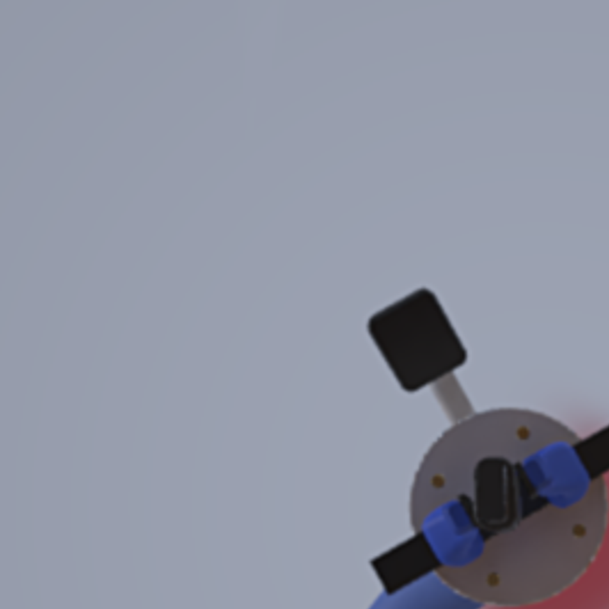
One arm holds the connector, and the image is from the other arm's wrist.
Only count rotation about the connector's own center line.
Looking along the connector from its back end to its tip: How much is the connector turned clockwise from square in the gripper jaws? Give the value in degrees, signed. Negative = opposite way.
-26.9
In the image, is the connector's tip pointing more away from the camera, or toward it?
Toward
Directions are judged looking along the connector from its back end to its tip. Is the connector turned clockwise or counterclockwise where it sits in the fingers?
Counterclockwise
